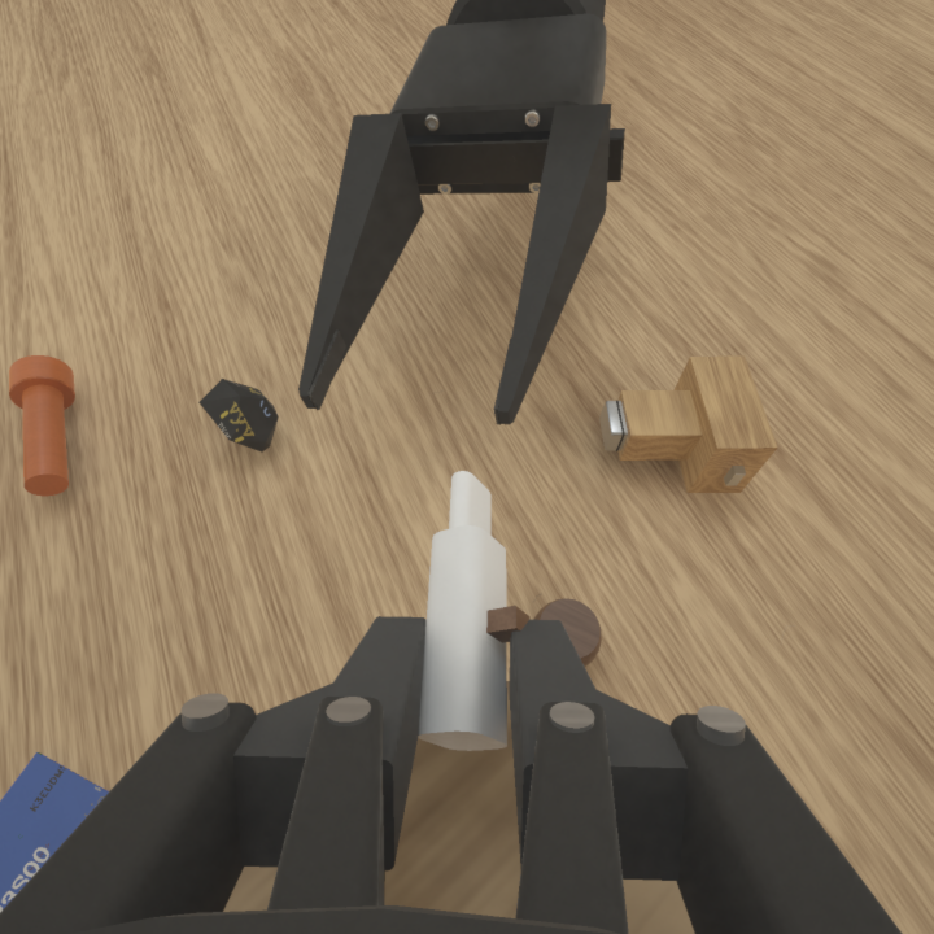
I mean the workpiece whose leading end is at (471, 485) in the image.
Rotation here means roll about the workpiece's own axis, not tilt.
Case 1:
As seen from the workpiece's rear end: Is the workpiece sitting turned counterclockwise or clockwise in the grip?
Counterclockwise
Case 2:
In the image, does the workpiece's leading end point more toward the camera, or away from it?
Away
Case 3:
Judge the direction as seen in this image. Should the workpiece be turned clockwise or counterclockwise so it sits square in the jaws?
Clockwise
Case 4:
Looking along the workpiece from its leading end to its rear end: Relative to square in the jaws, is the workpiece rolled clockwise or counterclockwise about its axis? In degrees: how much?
29° clockwise
